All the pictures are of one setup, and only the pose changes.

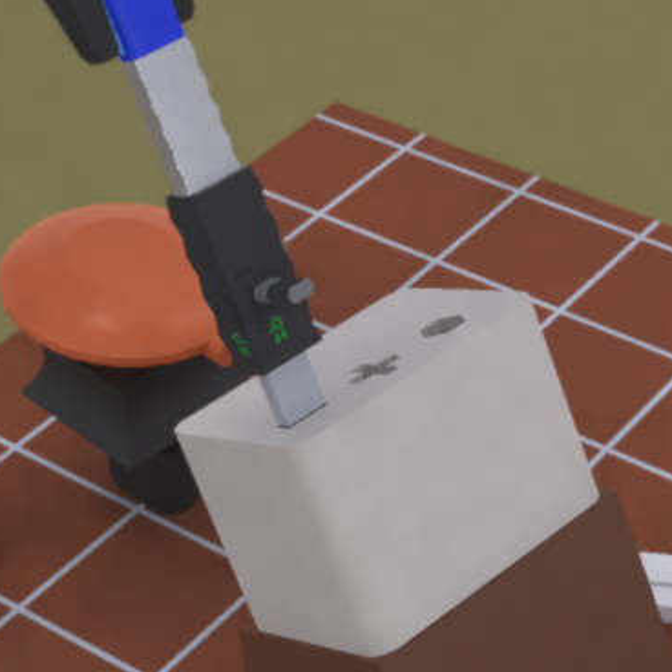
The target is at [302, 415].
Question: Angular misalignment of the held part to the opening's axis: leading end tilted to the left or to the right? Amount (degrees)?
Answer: 0°

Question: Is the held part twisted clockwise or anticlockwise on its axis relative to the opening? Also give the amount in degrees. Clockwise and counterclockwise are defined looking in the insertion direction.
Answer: 0°

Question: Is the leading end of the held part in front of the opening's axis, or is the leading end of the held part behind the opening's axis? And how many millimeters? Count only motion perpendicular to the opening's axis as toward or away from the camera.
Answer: in front, 0.1 mm

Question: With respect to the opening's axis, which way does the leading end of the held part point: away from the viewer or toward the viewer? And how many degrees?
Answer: 0°

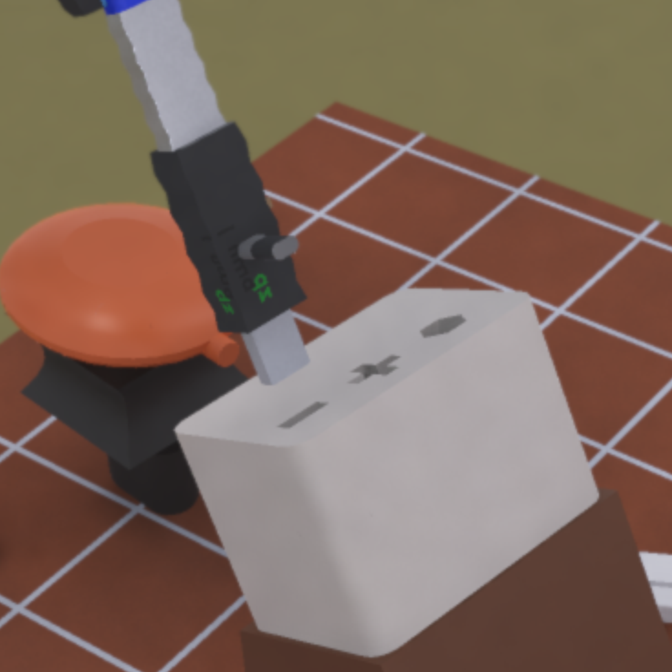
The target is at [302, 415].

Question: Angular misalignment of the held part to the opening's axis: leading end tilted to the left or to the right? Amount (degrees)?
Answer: 0°

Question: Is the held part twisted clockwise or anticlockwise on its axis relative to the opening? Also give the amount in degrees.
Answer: 0°

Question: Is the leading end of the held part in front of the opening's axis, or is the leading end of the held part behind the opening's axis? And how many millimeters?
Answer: 0.0 mm

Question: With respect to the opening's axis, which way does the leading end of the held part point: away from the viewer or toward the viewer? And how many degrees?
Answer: 0°

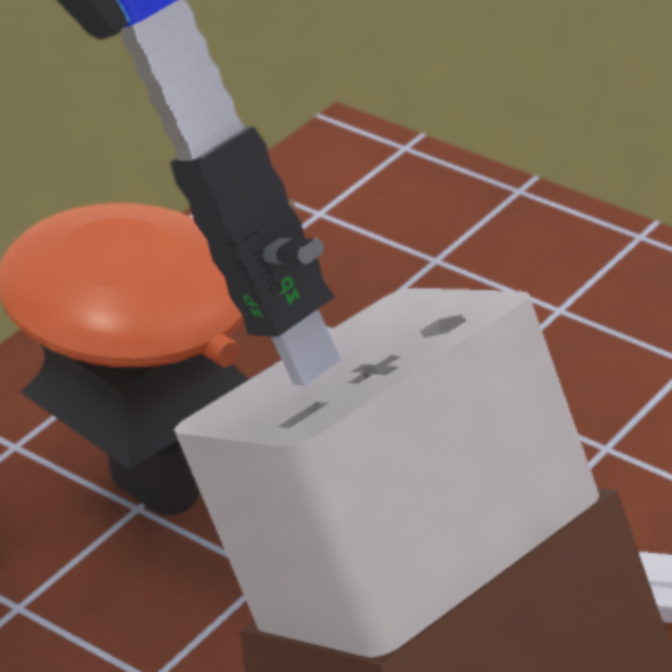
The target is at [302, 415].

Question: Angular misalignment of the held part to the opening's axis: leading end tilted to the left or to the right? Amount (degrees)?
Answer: right, 3°

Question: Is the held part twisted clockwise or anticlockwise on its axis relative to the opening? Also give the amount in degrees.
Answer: 0°

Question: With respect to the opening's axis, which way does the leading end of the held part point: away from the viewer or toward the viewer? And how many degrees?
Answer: away, 2°

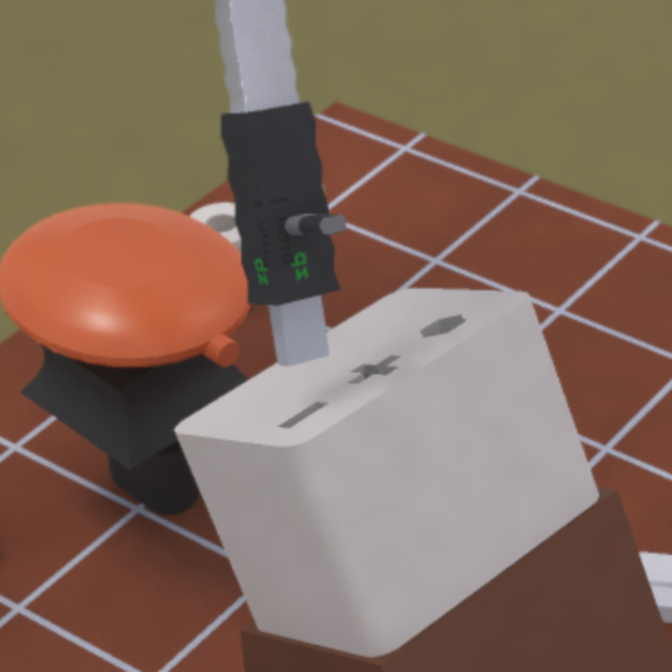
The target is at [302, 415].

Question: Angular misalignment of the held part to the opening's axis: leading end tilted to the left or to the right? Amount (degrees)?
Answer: left, 13°

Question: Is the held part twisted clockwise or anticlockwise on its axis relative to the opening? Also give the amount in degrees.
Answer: 0°

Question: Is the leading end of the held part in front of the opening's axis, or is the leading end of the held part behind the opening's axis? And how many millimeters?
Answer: behind, 3.5 mm

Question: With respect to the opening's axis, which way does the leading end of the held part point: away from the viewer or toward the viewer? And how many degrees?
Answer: toward, 7°

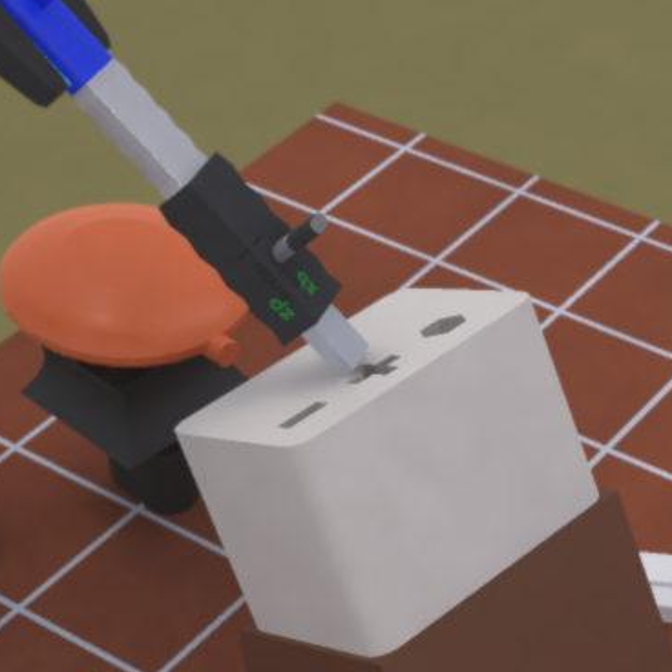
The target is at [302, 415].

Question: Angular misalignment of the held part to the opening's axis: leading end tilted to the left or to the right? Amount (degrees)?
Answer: right, 21°

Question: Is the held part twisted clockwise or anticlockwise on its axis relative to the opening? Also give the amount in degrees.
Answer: anticlockwise, 26°

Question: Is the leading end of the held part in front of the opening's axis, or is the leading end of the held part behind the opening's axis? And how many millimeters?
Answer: behind, 12.7 mm

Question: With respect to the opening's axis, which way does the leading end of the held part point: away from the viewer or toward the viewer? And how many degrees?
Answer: toward, 6°

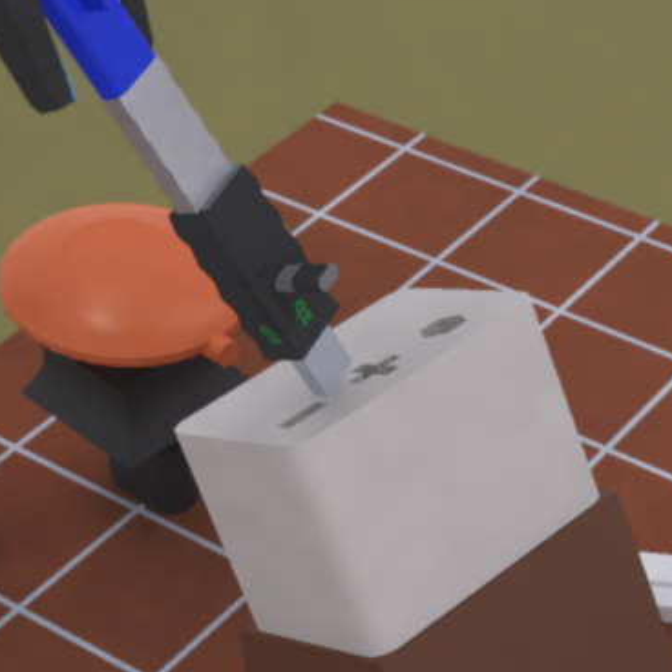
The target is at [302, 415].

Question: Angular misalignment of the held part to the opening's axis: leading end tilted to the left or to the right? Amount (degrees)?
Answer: right, 11°

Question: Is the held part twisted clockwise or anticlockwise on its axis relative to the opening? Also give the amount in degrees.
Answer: anticlockwise, 10°

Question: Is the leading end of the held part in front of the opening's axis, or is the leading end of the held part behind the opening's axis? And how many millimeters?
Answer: behind, 4.7 mm

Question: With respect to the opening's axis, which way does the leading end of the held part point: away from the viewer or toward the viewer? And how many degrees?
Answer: away, 14°

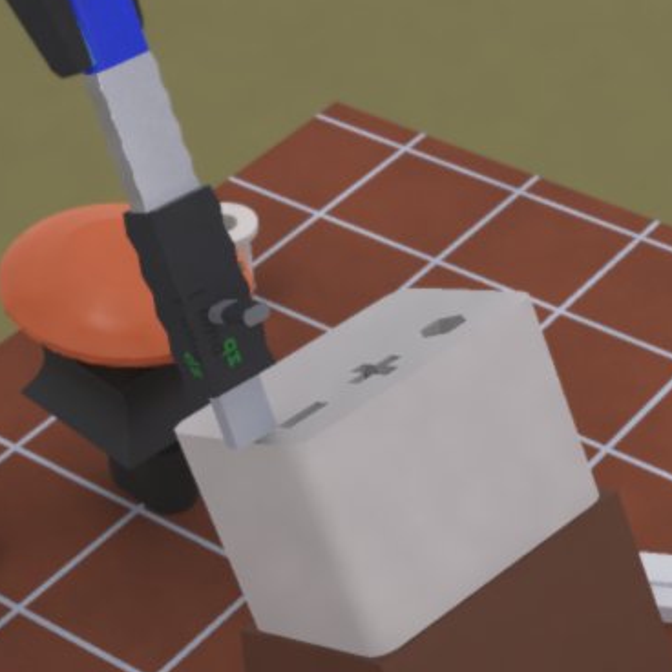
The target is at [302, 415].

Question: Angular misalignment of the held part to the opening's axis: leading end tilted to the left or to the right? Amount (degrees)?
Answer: left, 2°

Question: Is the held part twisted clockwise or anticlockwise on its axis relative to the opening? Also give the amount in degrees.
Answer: anticlockwise, 1°

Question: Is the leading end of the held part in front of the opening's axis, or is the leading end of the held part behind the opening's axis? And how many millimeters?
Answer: in front, 4.6 mm

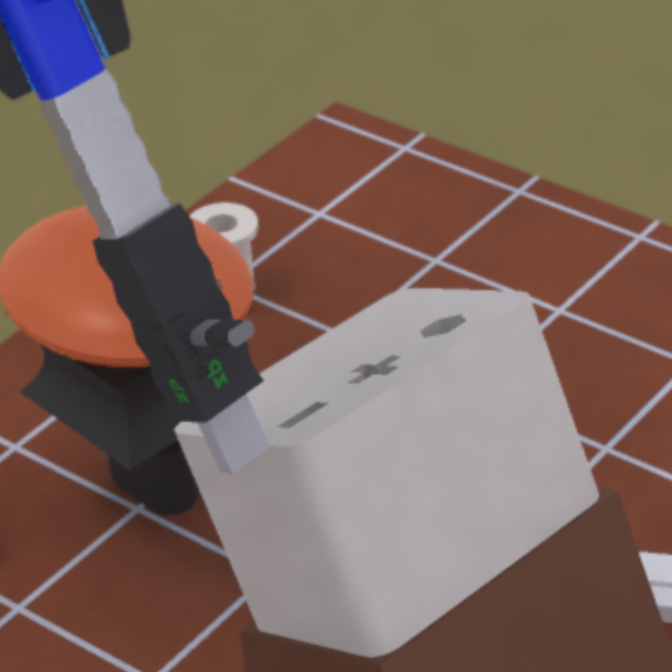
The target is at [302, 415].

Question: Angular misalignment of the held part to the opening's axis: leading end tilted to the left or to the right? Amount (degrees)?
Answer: right, 2°

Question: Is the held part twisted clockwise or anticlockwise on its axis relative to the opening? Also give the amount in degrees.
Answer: anticlockwise, 3°

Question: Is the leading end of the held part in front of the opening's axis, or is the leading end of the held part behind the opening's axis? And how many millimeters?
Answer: in front, 16.4 mm

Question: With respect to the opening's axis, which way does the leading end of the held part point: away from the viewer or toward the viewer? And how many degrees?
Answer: away, 1°
